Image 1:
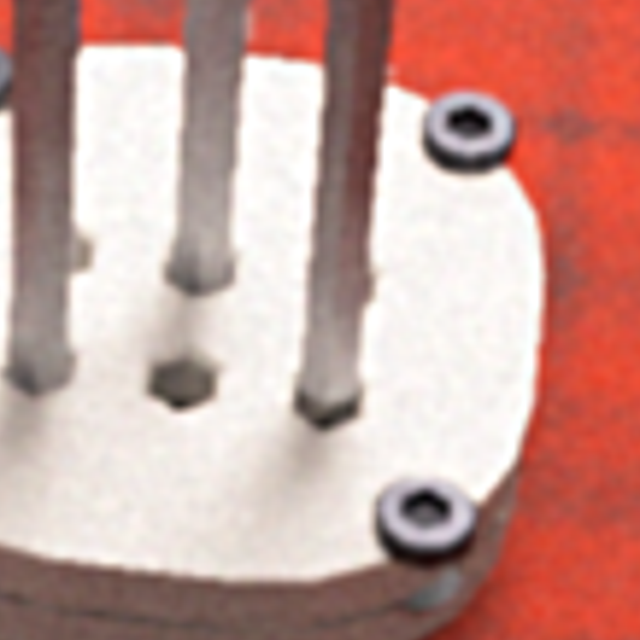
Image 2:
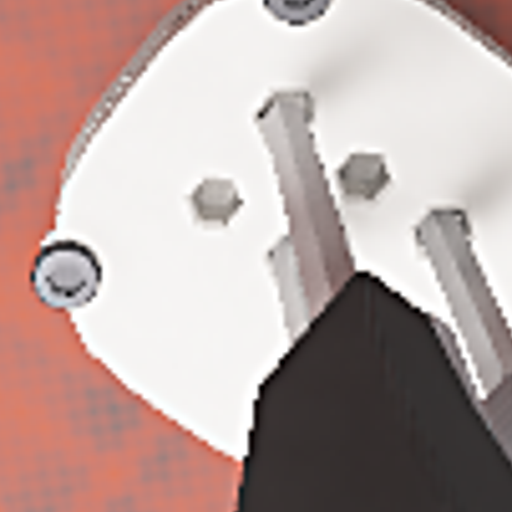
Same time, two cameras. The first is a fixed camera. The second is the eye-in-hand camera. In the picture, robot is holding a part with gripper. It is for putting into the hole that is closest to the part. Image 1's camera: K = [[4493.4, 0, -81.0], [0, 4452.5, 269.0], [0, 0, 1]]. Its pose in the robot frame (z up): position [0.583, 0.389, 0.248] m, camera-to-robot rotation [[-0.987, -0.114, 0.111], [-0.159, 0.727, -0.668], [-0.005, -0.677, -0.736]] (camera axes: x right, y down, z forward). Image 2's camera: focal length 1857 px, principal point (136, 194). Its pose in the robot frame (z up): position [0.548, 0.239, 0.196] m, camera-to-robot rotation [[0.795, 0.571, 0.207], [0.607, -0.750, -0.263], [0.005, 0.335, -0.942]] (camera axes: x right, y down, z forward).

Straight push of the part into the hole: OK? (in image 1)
Yes. It's lined up and straight, so guide it straight in.
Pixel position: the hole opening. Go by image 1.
(327, 395)
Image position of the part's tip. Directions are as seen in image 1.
(329, 382)
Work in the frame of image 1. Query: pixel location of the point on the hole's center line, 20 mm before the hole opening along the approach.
(349, 167)
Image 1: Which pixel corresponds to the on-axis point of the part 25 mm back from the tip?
(353, 90)
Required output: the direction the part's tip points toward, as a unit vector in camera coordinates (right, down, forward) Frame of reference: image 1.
[0.01, 0.68, 0.74]
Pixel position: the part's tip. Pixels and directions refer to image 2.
(286, 123)
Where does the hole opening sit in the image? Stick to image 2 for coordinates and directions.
(285, 117)
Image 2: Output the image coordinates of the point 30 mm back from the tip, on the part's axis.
(323, 252)
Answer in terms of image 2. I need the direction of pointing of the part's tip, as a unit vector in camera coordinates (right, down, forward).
[-0.01, -0.34, 0.94]
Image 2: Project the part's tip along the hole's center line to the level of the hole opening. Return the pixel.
(285, 119)
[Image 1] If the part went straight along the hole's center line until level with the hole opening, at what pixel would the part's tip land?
(327, 394)
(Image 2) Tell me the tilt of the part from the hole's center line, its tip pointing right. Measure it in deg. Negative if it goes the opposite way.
0
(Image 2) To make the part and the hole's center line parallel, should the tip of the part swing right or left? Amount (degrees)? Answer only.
0°
